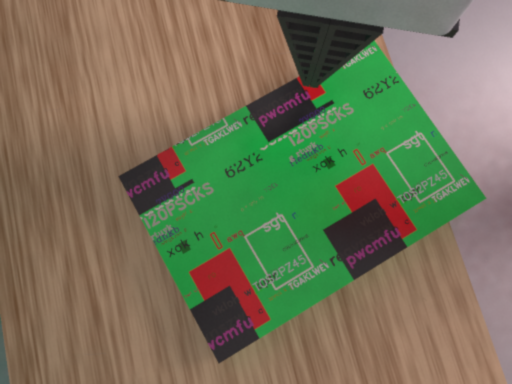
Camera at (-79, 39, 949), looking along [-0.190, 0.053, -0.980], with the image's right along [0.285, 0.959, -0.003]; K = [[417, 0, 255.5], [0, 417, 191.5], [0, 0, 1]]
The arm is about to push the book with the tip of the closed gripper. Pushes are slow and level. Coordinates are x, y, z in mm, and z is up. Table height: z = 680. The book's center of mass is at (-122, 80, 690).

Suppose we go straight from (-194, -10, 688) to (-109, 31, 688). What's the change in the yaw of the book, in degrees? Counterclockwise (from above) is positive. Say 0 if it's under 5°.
28

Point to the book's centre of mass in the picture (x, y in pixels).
(299, 190)
